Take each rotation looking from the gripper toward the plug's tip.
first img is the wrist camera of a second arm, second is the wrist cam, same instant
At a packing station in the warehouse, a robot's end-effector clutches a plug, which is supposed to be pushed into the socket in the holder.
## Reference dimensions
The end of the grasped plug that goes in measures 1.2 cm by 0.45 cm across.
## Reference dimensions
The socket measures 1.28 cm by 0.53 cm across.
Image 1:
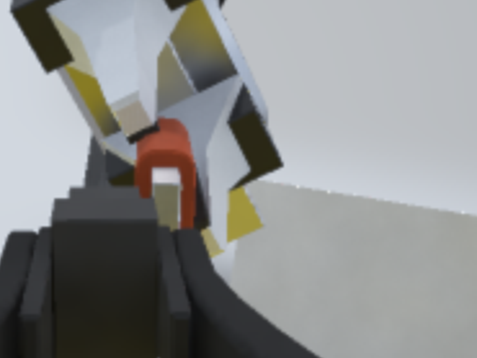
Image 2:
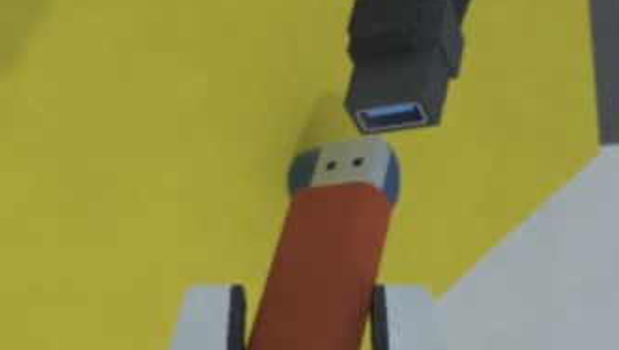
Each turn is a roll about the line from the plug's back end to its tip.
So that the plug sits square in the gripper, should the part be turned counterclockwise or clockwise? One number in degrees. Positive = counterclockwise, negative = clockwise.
-29.1
